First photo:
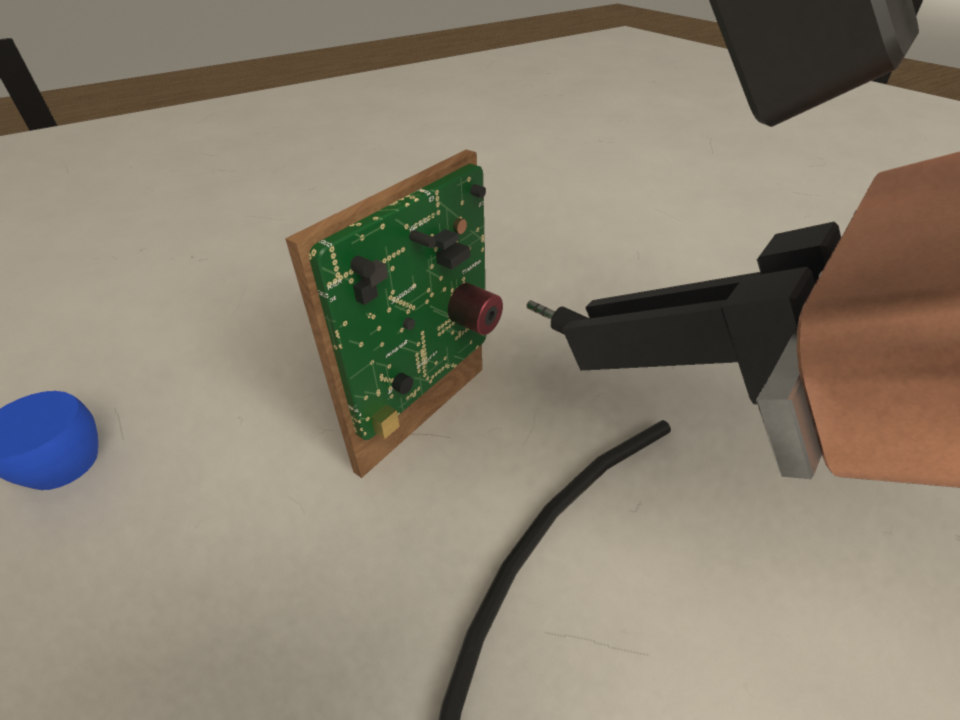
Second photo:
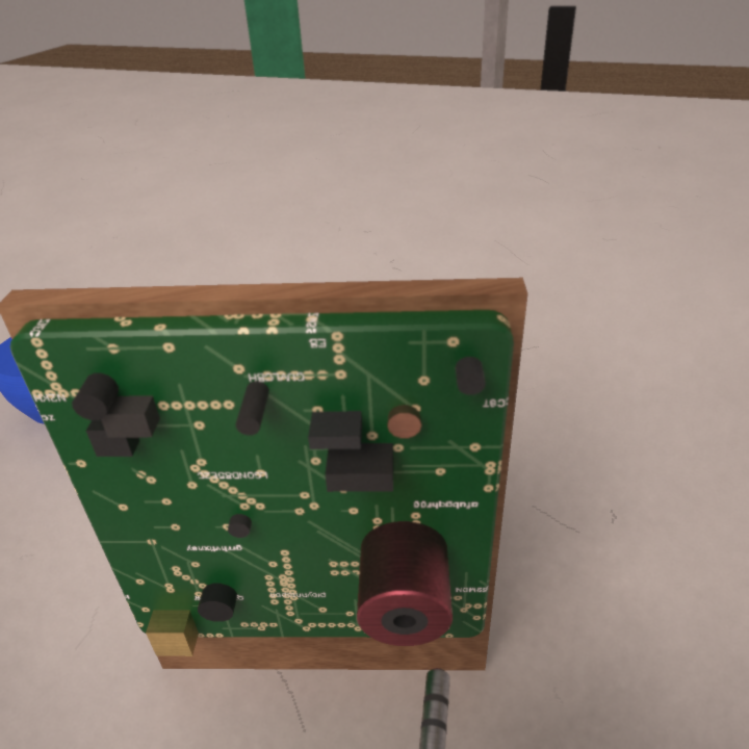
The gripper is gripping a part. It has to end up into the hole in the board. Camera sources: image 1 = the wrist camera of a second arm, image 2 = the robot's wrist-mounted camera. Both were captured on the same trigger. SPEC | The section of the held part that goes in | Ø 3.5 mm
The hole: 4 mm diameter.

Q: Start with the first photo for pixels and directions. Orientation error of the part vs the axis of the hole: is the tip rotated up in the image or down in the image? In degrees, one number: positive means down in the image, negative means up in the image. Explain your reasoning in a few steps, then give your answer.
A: Tip at (528, 303)
10 mm back along its center line: (549, 313)
If it were straight, that would be at (551, 313)
The difference has a component of 1.3 px down in the image
At about 2.81 px/mm, that's 1.3 / 2.81 = 0.5 mm
Its back end leans asin(0.5 / 10) = 3° that way, so its tip points up in the image
Answer: -3

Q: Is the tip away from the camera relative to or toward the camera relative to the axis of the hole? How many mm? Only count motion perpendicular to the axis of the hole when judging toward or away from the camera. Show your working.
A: The first photo: tip at (528, 303), hole at (491, 315)
The second photo: tip at (438, 672), hole at (404, 621)
Let g be the gap along the axis, d the offset away from the first photo's camera, and s the offset downward in the first photo
s ≈ -9.5 mm
In the first photo it looks 10.9 mm out along the axis: 0.88 g + 0.48 d + 0.01 s = 10.9
In the second photo it looks 4.9 mm across the axis (right is positive): 0.76 d - 0.65 s = 4.9
Solving: g = 13.4 mm, d = -1.7 mm
Answer: toward, 1.7 mm

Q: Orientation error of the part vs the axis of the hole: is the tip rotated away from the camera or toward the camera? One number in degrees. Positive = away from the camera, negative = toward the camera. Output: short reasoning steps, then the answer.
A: If it were straight, the part would be seen about 64° from end-on
It's seen about 57° from end-on
Its back end leans 64 - 57 = 7° toward the camera, so its tip points away from the camera
Answer: 7

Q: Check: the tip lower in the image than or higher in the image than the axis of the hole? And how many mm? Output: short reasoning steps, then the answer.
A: Tip at (528, 303), hole at (491, 315)
Gap along the axis ≈ 13.5 mm
Pushed straight in, it lands at (498, 291)
Its miss has a component of 24.9 px up in the image
Scale that way ≈ 2.63 px/mm
Offset = 24.9 / 2.63 = 9.5 mm
Answer: higher, 9.5 mm

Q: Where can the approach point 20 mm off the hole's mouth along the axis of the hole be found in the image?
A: (534, 334)

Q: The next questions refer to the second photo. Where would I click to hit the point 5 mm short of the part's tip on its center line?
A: (435, 706)

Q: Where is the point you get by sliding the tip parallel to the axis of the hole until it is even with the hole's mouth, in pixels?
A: (434, 592)
